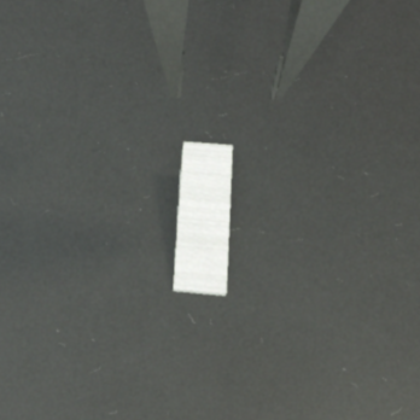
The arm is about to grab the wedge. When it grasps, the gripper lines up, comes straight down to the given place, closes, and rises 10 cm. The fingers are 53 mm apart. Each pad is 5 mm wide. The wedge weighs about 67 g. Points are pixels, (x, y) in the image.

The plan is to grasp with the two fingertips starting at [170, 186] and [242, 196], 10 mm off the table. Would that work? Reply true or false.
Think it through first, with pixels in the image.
Way in: clear.
The fingers overlap it by 19 mm from their tips.
Width at the pads: 34 mm
Once gripped, the pads press on it head-on.
Weight: about 67 g
Center of mass: [203, 204], 16 mm horizontally from the middle of where it's gripped
The pads can hold that.
Answer: true
